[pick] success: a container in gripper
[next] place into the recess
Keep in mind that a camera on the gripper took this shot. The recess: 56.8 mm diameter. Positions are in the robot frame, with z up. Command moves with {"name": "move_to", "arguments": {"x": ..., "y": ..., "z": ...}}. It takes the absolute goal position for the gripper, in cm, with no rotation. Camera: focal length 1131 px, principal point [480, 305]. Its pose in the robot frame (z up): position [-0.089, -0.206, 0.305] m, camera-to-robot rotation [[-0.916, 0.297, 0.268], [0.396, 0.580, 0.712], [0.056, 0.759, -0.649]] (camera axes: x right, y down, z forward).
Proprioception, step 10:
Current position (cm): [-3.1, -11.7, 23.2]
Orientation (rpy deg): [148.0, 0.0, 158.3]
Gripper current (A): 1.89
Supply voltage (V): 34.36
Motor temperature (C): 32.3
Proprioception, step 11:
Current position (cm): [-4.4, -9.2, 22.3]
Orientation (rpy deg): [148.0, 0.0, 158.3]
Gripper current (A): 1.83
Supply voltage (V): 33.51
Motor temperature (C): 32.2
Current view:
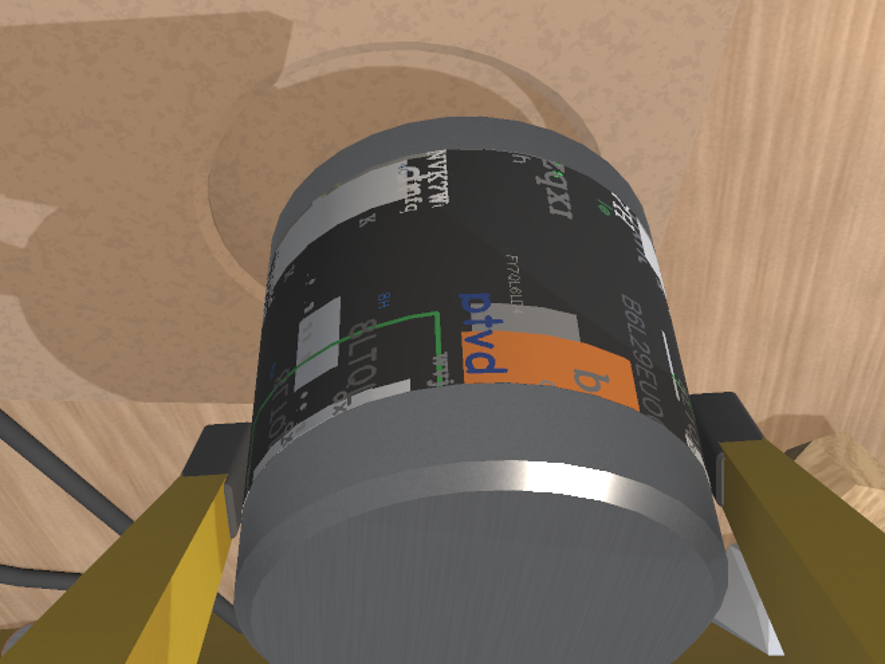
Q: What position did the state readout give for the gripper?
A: [-4.4, -9.2, 22.3]

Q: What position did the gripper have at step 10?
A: [-3.1, -11.7, 23.2]

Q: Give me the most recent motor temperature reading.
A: 32.2 C

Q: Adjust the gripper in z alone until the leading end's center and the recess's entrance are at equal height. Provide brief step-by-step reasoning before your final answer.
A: Now at [-4.4, -9.2, 22.3]
Move by [0.0, 0.0, -0.8]
x: -4.4 + 0.0 = -4.4
y: -9.2 + 0.0 = -9.2
z: 22.3 - 0.8 = 21.5
Answer: {"name": "move_to", "arguments": {"x": -4.4, "y": -9.2, "z": 21.5}}
